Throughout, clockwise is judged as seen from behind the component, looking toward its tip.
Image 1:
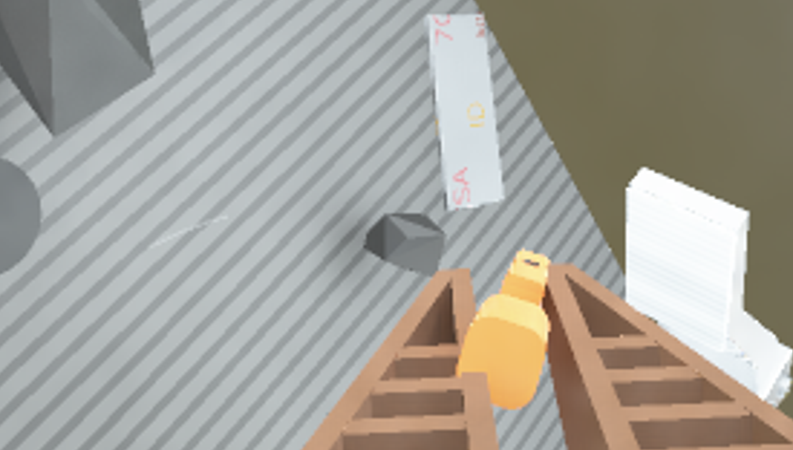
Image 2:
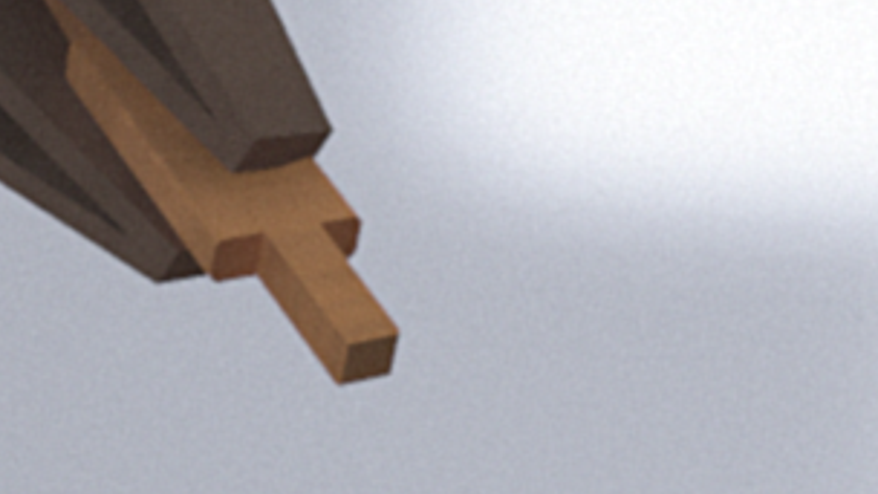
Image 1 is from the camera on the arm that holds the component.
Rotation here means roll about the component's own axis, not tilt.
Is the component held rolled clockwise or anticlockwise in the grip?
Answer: Clockwise
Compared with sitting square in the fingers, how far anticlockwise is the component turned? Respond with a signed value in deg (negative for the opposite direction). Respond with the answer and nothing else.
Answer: -19.5
